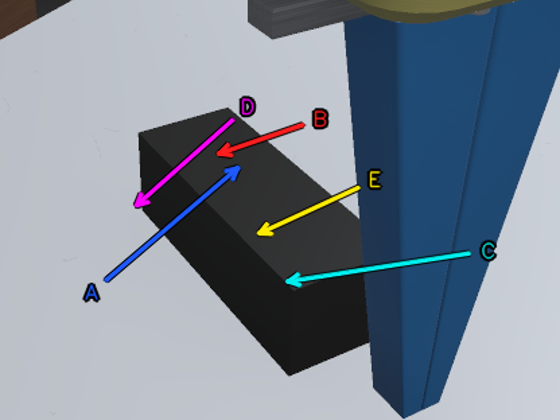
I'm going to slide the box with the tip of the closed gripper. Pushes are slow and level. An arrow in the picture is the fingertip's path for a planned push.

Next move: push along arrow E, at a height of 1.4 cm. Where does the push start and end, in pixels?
From [358, 187] to [259, 233]

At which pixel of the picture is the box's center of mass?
[255, 228]

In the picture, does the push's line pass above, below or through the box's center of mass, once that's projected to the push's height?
Through it

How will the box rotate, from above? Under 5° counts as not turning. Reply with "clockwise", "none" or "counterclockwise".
none
